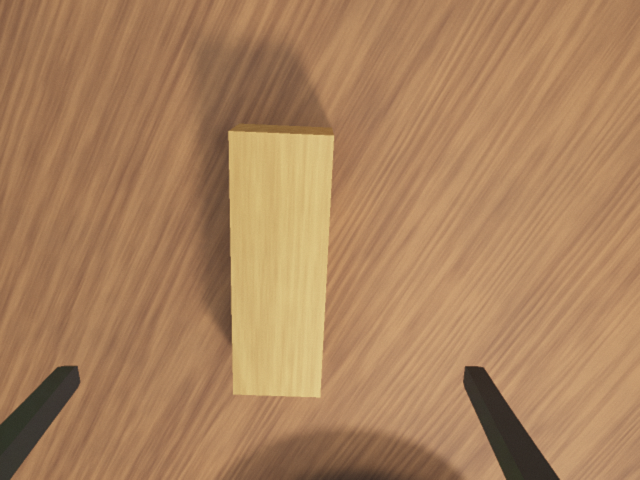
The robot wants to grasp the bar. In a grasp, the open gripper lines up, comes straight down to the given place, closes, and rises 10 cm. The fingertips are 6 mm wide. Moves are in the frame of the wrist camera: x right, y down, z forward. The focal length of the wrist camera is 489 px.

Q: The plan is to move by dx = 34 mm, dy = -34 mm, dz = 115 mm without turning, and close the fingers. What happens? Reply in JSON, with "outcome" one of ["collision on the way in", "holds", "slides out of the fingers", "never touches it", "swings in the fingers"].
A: {"outcome": "collision on the way in"}
